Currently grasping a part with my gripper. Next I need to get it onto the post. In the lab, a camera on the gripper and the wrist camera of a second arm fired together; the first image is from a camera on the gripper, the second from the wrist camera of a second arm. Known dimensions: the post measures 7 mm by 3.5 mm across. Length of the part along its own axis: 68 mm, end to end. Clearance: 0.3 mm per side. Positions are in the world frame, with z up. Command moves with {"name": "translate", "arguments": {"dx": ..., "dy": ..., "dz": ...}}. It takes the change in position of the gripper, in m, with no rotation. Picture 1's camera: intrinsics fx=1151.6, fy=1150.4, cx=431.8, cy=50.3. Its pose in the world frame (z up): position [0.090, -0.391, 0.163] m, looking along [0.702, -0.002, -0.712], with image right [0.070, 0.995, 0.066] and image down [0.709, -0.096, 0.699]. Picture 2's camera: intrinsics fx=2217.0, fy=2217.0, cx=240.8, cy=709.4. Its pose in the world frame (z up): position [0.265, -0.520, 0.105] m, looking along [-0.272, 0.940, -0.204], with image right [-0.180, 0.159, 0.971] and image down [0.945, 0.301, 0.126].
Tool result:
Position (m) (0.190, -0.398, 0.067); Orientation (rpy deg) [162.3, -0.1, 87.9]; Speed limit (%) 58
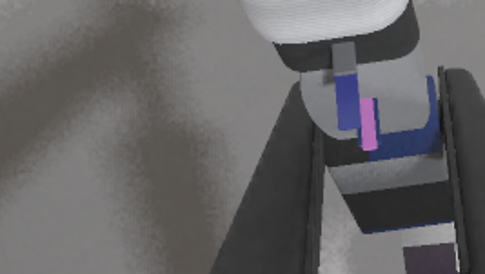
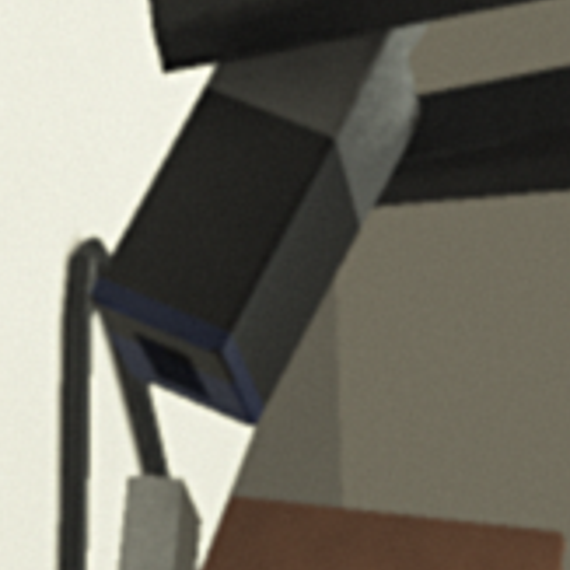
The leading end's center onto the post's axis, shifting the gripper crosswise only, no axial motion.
{"name": "translate", "arguments": {"dx": 0.000, "dy": 0.002, "dz": 0.000}}
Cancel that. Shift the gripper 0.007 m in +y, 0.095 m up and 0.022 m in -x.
{"name": "translate", "arguments": {"dx": -0.022, "dy": 0.007, "dz": 0.095}}
